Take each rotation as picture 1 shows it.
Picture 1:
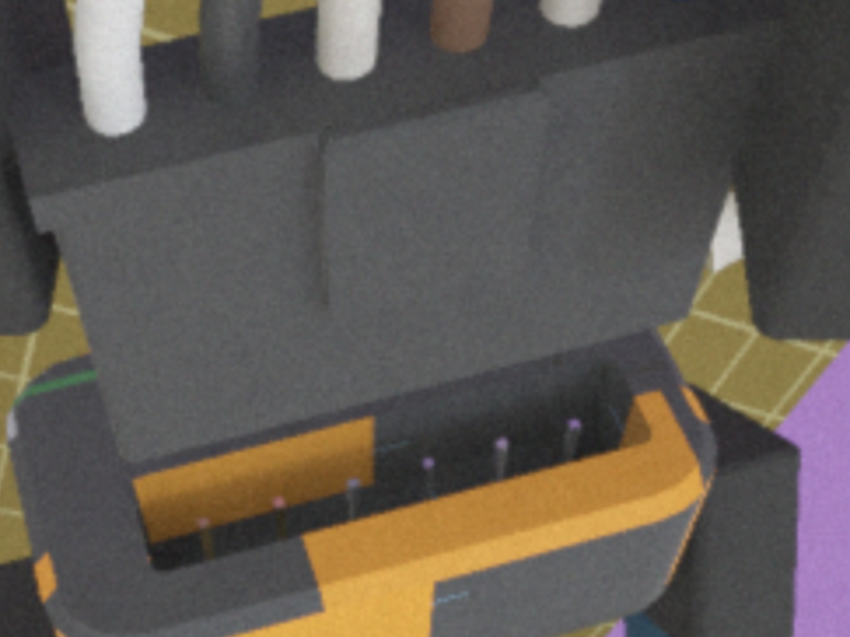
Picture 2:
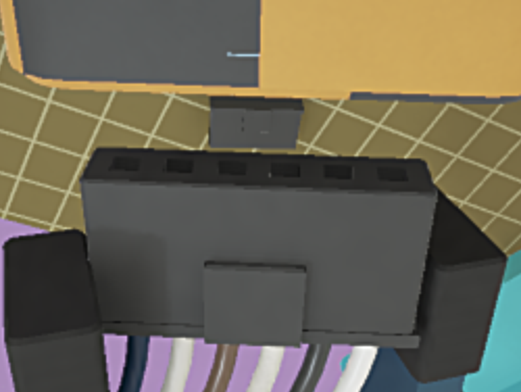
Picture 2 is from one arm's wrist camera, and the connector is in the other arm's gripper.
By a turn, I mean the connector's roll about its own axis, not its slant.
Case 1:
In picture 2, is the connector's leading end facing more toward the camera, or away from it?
Toward
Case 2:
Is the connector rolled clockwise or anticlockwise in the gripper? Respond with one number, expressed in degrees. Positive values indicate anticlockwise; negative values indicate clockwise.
19
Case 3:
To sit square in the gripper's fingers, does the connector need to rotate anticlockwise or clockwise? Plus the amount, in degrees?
Clockwise, 19°
